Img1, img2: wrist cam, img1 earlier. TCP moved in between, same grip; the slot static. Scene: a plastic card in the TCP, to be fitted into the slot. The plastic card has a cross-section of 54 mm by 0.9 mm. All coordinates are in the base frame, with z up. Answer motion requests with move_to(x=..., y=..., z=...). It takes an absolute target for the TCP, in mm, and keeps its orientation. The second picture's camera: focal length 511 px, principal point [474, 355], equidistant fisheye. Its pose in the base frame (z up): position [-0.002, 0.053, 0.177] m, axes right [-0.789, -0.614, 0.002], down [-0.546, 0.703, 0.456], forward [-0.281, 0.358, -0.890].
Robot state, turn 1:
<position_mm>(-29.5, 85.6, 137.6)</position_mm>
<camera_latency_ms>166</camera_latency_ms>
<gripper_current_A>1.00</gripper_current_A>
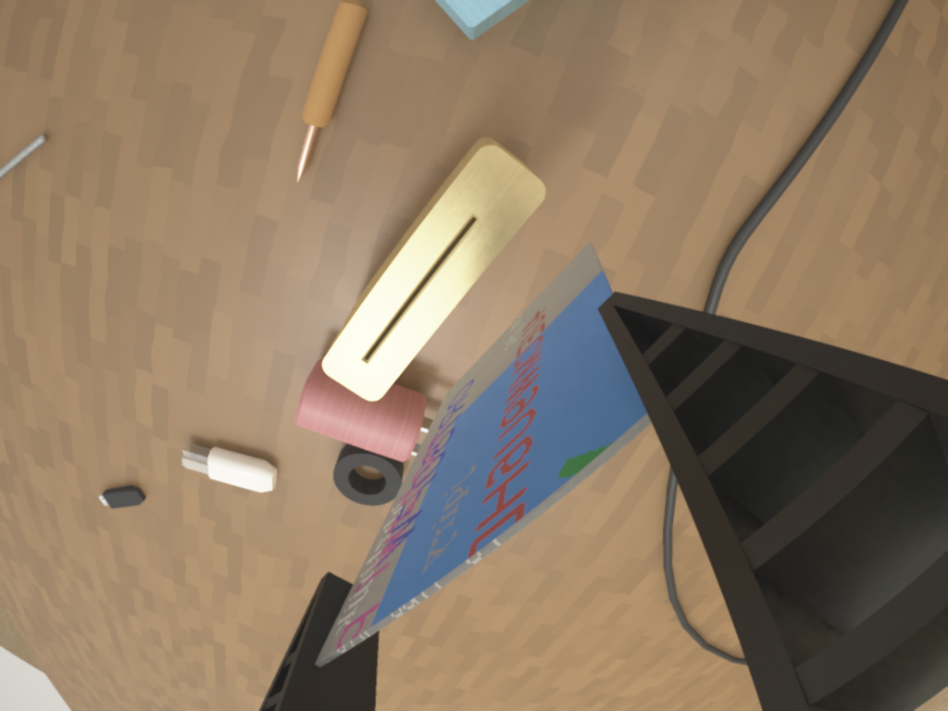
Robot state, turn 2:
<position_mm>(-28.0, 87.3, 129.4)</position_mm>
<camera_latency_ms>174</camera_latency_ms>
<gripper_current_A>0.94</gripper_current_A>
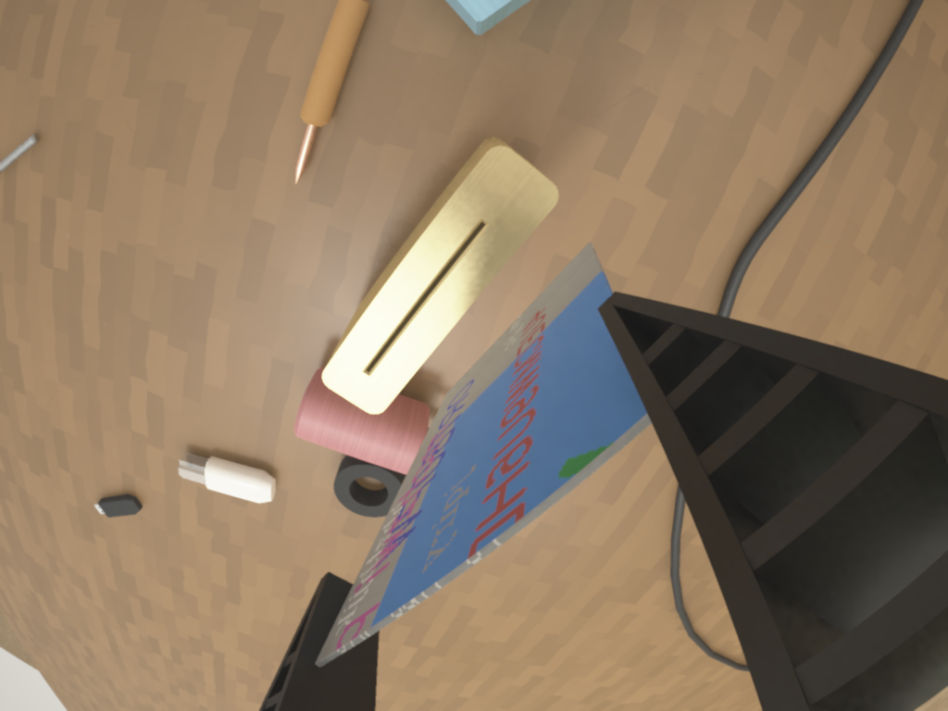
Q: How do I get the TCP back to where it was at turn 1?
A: move_to(x=-29.5, y=85.6, z=137.6)
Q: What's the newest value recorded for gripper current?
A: 0.94 A
